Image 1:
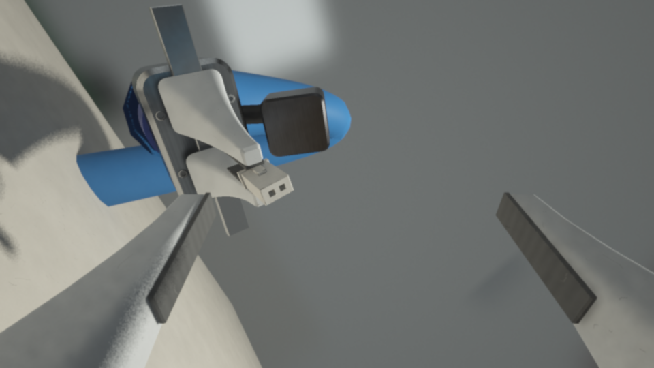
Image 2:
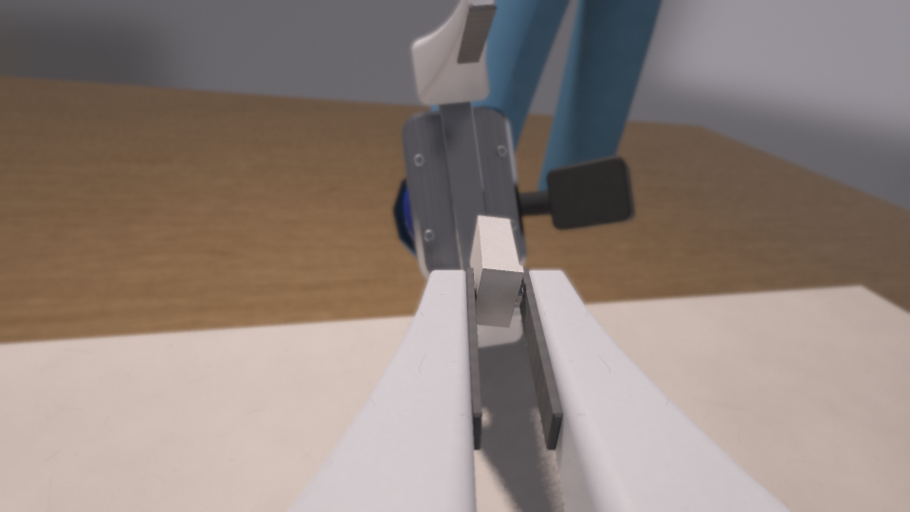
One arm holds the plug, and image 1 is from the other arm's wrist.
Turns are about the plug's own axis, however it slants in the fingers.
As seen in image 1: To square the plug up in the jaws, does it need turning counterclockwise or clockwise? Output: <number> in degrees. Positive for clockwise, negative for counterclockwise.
7.3
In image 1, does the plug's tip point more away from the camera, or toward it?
Toward
